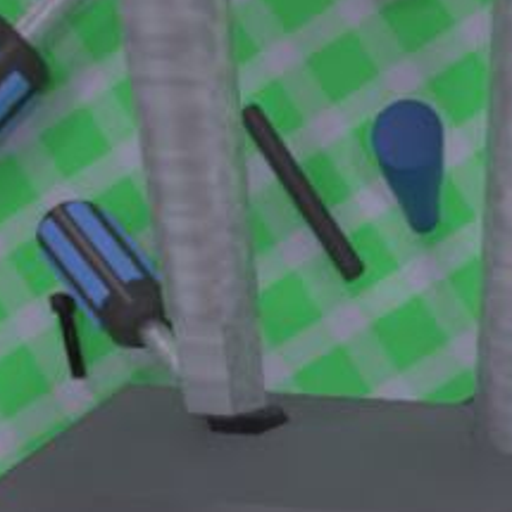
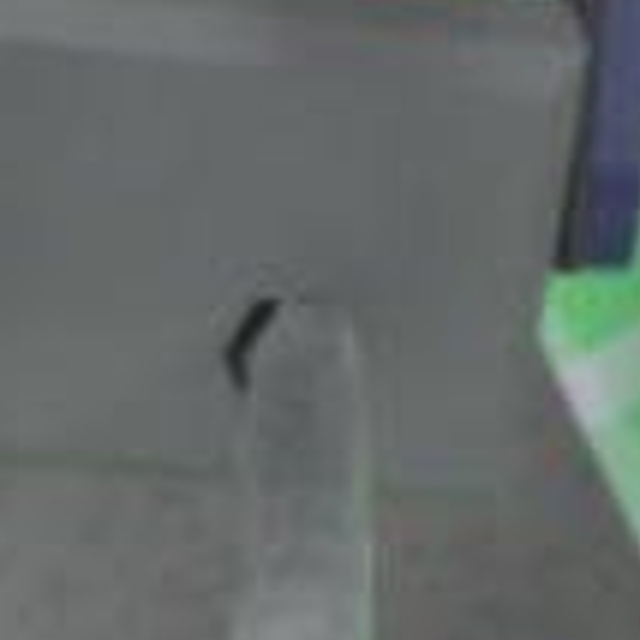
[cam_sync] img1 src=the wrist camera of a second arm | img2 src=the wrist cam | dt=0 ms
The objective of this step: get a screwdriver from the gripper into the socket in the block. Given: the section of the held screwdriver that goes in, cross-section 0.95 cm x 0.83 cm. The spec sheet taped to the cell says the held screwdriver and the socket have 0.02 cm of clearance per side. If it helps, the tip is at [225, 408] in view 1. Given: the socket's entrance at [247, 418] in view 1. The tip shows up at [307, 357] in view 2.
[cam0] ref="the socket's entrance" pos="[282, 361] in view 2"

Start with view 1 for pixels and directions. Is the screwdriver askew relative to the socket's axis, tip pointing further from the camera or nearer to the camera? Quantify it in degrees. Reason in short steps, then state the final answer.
If it were straight, the screwdriver would be seen about 69° from end-on
It's seen about 73° from end-on
Its rear end leans 73 - 69 = 4° further from the camera, so its tip points nearer to the camera
=> nearer, 4°
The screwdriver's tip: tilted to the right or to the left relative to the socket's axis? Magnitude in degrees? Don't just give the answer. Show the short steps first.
Tip at [225, 408]
30 mm back along its center line: [186, 89]
If it were straight, that would be at [172, 87]
The difference has a component of 13.0 px to the right
At about 11.72 px/mm, that's 13.0 / 11.72 = 1.1 mm
Its rear end leans asin(1.1 / 30) = 2° that way, so its tip points to the left
=> left, 2°
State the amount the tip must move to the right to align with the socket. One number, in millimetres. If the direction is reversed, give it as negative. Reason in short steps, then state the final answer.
Tip at [225, 408], socket at [247, 418]
Gap along the axis ≈ 1.5 mm
Pushed straight in, it lands at [227, 420]
Its miss has a component of 20.1 px to the left
Scale that way ≈ 9.08 px/mm
Offset = 20.1 / 9.08 = 2.2 mm
=> 2.2
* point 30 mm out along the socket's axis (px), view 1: [201, 108]
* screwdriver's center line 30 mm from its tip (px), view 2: [303, 563]
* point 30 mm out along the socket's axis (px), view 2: [278, 527]
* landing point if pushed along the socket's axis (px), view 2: [307, 350]
